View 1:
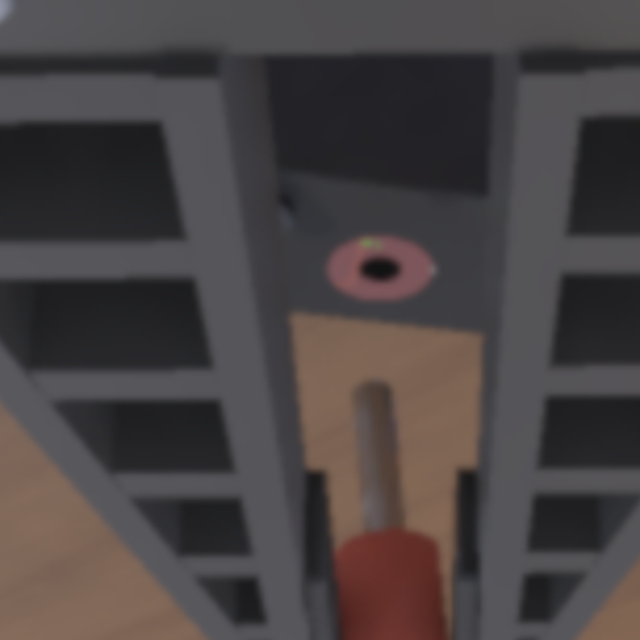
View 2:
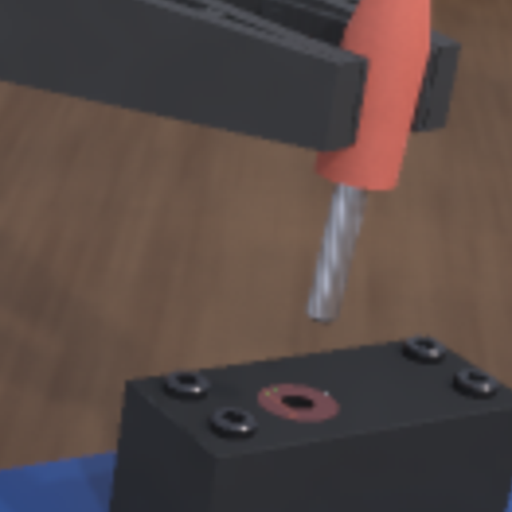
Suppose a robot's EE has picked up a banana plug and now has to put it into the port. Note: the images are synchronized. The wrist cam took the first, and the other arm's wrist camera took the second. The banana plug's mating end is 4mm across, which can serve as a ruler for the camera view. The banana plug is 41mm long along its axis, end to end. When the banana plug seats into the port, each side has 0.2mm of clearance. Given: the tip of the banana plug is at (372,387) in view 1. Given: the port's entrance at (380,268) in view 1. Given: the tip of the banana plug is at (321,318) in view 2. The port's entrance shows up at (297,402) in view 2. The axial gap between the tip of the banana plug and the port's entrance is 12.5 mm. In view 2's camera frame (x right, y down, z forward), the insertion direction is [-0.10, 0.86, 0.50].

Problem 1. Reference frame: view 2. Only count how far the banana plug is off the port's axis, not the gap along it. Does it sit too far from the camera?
No.
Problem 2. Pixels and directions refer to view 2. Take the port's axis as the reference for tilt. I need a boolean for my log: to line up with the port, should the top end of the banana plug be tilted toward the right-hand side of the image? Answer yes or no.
no
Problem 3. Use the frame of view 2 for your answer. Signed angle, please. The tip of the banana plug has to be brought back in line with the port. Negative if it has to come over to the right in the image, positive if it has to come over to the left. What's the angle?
-3°
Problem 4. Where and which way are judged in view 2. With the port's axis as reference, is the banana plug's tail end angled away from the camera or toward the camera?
away
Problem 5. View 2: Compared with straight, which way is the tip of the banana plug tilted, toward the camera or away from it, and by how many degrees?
Toward the camera, 4°
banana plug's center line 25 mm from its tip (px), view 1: (393,622)
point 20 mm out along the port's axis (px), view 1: (380,445)
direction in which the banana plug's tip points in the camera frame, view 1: [-0.08, -0.91, 0.40]
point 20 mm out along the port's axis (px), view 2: (325,254)
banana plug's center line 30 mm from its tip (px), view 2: (378,75)
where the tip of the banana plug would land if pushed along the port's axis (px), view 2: (304,409)
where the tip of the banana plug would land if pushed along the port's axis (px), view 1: (372,280)
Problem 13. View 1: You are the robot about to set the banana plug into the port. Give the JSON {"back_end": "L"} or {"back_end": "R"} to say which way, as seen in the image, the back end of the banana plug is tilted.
{"back_end": "R"}
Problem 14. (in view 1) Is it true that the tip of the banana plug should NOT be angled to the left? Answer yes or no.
yes
